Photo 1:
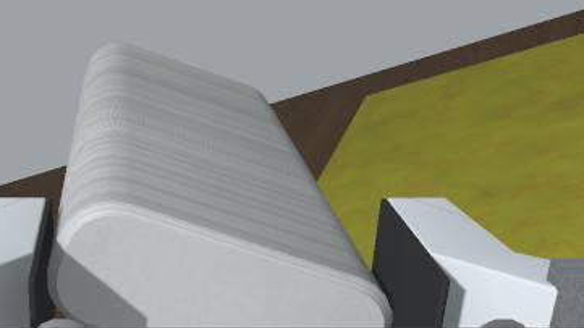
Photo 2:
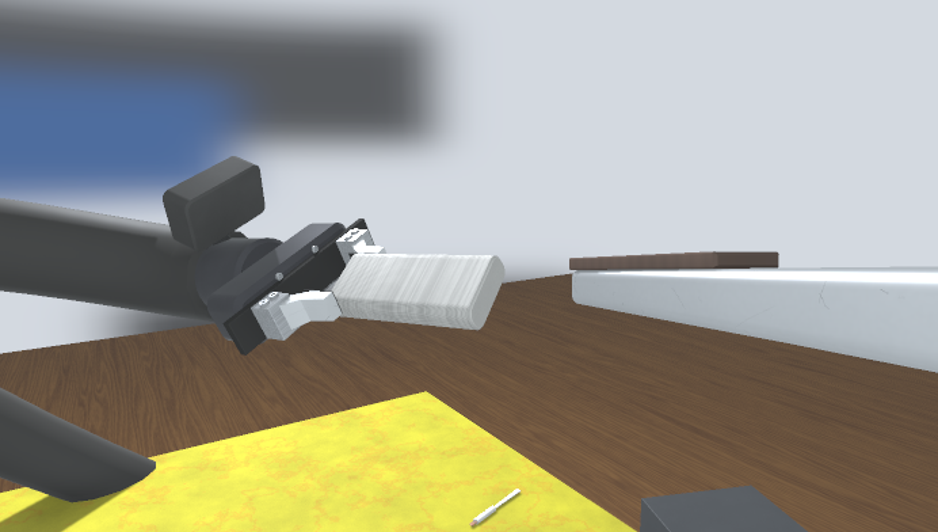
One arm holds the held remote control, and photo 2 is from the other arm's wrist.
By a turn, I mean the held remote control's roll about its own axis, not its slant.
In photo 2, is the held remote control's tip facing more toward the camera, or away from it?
Toward

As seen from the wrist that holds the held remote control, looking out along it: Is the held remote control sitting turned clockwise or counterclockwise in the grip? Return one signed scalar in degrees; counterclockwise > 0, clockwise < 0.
-19

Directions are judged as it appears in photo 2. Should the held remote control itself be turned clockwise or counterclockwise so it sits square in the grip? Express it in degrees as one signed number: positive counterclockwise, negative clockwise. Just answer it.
-19
